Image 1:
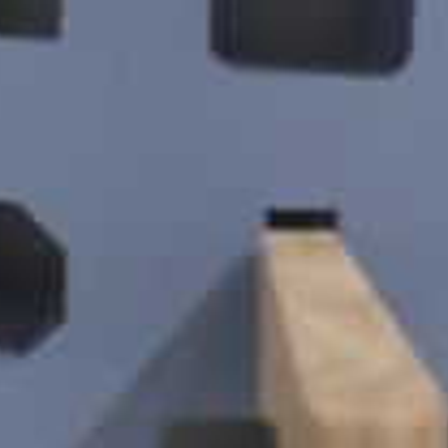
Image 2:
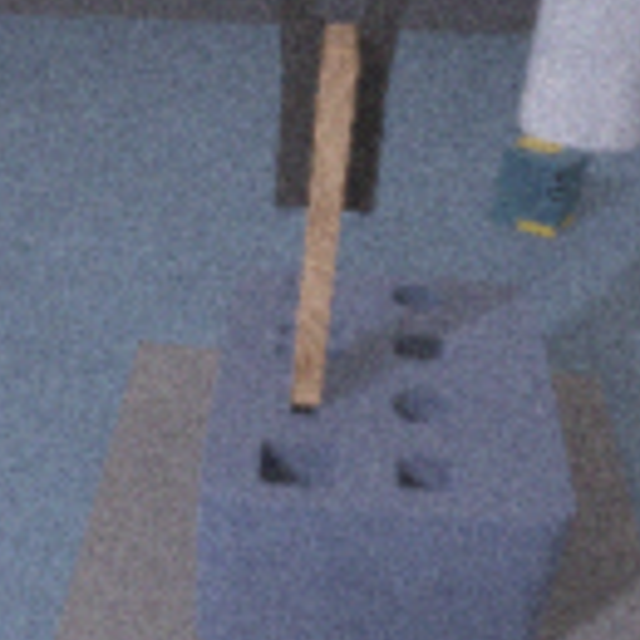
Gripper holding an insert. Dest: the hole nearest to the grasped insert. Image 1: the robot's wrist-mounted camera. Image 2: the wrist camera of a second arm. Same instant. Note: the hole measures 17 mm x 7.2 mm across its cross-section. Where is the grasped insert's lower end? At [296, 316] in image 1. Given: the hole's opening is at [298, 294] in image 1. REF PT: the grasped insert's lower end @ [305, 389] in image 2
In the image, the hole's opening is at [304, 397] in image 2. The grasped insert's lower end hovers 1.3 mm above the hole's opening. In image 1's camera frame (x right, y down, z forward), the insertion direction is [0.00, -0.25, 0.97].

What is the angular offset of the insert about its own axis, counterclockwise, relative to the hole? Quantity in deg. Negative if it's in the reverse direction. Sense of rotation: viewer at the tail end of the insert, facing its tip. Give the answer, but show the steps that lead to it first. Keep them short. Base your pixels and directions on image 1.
Across its tip, its midline runs from [270, 316] to [322, 316]
Matched to the hole, that would run from [270, 316] to [322, 317]
So it's rolled about 2° counterclockwise
Answer: 2
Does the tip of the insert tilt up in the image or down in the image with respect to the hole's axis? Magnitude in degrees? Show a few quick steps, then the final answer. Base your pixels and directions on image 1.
Tip at [296, 316]
50 mm back along its center line: [328, 418]
If it were straight, that would be at [329, 432]
The difference has a component of 14.2 px up in the image
At about 13.51 px/mm, that's 14.2 / 13.51 = 1.1 mm
Its tail end leans asin(1.1 / 50) = 1° that way, so its tip points down in the image
Answer: Down, 1°
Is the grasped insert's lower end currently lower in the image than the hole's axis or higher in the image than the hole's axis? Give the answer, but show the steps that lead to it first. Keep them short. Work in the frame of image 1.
Tip at [296, 316], hole at [298, 294]
Gap along the axis ≈ 1.3 mm
Pushed straight in, it lands at [295, 314]
Its miss has a component of 20.2 px down in the image
Scale that way ≈ 9.91 px/mm
Offset = 20.2 / 9.91 = 2.0 mm
Answer: Lower
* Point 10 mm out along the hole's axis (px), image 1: [303, 311]
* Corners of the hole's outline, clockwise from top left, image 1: [265, 207], [339, 210], [330, 379], [258, 377]
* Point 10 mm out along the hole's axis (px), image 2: [307, 364]
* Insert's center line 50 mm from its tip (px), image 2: [324, 207]
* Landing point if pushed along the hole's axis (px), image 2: [305, 393]
